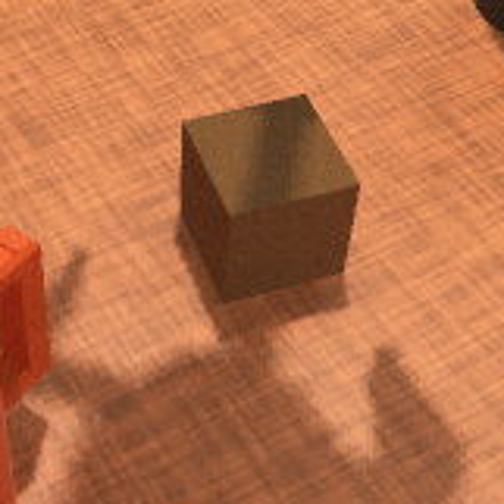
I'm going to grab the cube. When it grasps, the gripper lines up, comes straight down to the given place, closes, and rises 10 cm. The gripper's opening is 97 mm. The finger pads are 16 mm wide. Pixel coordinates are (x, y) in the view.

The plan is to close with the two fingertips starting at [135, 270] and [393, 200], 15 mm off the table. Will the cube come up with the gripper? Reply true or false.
true
